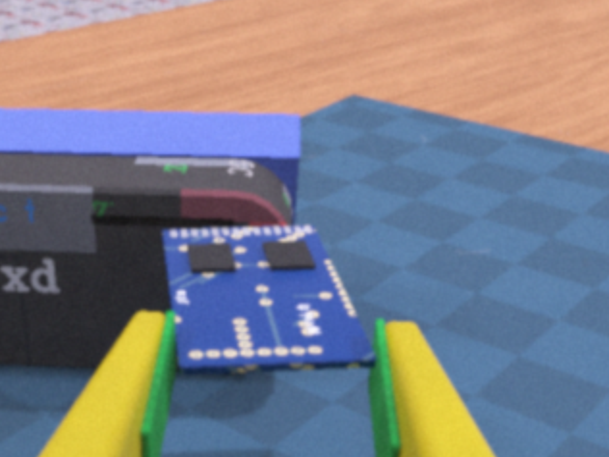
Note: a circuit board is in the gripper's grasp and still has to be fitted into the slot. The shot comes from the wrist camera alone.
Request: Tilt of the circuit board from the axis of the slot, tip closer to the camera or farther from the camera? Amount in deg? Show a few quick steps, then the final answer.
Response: Tip at (238, 231)
50 mm back along its center line: (274, 354)
If it were straight, that would be at (222, 367)
The difference has a component of 20.9 px closer to the camera
At about 5.64 px/mm, that's 20.9 / 5.64 = 3.7 mm
Its back end leans asin(3.7 / 50) = 4° that way, so its tip points farther from the camera
Answer: farther, 4°

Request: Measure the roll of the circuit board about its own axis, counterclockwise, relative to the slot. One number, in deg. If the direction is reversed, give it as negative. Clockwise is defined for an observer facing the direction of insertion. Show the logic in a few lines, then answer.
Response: Across its tip, its midline runs from (162, 233) to (313, 228)
Matched to the slot, that would run from (162, 233) to (313, 228)
So it's rolled about 0°
Answer: 0

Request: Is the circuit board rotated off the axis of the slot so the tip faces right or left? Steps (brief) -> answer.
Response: Tip at (238, 231)
50 mm back along its center line: (274, 354)
If it were straight, that would be at (222, 367)
The difference has a component of 48.2 px right
At about 6.53 px/mm, that's 48.2 / 6.53 = 7.4 mm
Its back end leans asin(7.4 / 50) = 9° that way, so its tip points left
Answer: left

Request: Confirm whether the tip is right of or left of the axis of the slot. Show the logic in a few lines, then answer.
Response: Tip at (238, 231), slot at (162, 221)
Gap along the axis ≈ 12.4 mm
Pushed straight in, it lands at (241, 206)
Its miss has a component of 74.5 px right
Scale that way ≈ 4.84 px/mm
Offset = 74.5 / 4.84 = 15.4 mm
Answer: right

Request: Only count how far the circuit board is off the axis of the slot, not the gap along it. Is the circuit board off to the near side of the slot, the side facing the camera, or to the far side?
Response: near

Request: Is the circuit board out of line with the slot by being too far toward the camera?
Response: Yes

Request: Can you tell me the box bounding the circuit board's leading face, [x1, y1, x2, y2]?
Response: [162, 225, 313, 237]

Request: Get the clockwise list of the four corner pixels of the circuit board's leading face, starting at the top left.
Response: (162, 229), (313, 225), (312, 232), (163, 237)

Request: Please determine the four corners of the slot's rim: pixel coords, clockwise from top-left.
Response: (90, 214), (234, 218), (234, 229), (91, 224)

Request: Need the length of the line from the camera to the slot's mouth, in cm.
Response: 20.8 cm

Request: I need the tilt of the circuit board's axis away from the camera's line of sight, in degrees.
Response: 22°

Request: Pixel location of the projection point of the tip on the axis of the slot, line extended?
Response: (155, 247)
